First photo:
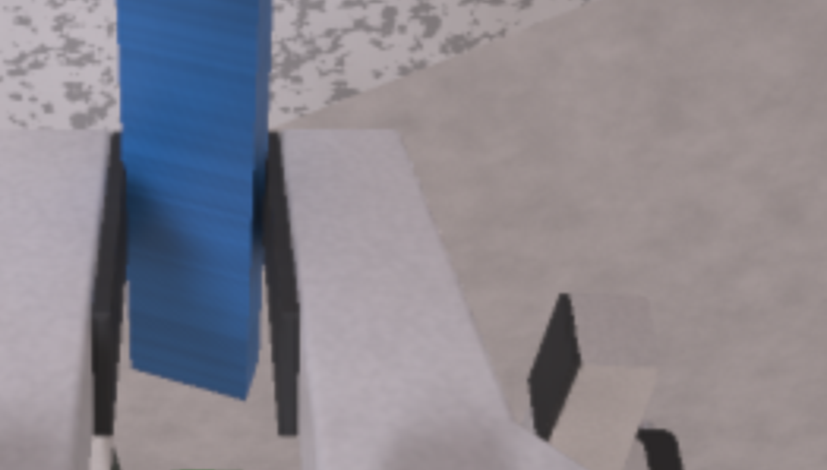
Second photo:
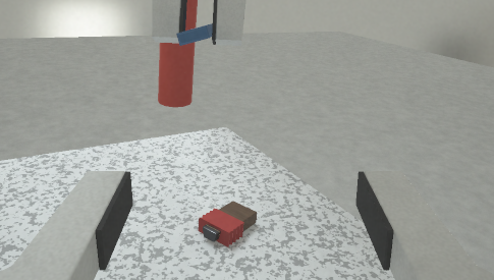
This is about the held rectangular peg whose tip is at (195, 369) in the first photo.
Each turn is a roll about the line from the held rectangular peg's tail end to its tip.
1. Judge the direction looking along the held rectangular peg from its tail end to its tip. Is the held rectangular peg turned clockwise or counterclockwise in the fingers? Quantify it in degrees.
18° clockwise
